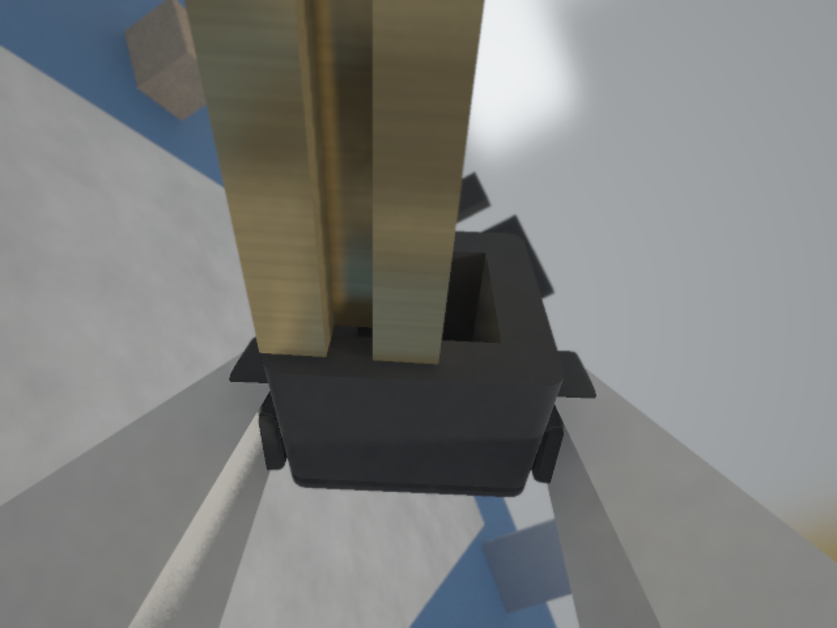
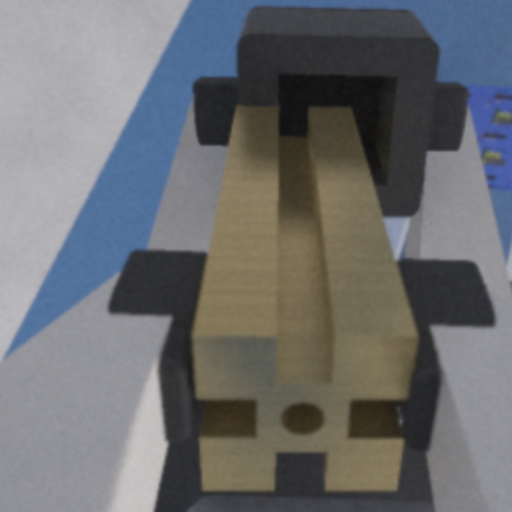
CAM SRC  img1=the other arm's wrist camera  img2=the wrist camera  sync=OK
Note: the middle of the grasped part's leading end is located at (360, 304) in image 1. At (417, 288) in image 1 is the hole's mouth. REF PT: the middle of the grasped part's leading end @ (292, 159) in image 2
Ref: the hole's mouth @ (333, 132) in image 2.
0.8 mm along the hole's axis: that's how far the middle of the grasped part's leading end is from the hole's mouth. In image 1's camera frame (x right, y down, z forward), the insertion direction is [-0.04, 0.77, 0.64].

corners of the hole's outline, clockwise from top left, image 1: (352, 246), (485, 252), (501, 343), (328, 335)
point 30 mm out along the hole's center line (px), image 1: (429, 35)
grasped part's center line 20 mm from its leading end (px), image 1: (357, 147)
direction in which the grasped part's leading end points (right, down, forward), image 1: [-0.06, 0.77, 0.63]
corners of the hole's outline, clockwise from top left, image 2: (275, 73), (397, 76), (386, 185), (274, 183)
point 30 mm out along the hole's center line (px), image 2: (343, 212)
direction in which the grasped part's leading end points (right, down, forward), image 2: [-0.02, -0.46, 0.89]
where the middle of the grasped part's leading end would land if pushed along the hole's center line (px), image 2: (292, 157)
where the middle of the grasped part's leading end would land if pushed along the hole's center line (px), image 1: (360, 309)
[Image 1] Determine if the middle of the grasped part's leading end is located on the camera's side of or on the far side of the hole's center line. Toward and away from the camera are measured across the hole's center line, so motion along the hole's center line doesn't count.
camera's side
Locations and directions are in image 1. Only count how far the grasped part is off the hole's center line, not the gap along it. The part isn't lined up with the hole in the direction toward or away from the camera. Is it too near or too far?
Too near
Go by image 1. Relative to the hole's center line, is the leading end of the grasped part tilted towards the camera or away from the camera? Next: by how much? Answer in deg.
1 degree towards
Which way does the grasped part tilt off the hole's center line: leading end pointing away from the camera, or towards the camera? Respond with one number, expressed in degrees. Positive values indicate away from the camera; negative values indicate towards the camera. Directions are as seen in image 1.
-1
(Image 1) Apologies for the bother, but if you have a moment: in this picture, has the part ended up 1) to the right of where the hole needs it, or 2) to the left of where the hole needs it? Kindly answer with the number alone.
2
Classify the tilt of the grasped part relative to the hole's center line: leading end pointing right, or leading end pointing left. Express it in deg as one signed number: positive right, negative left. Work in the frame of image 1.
-1
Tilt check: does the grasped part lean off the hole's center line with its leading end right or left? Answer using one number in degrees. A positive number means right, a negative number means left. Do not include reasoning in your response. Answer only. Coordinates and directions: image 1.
-1
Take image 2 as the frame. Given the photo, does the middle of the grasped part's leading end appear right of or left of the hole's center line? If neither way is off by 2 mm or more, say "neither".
left
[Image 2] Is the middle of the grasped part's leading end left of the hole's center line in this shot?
yes
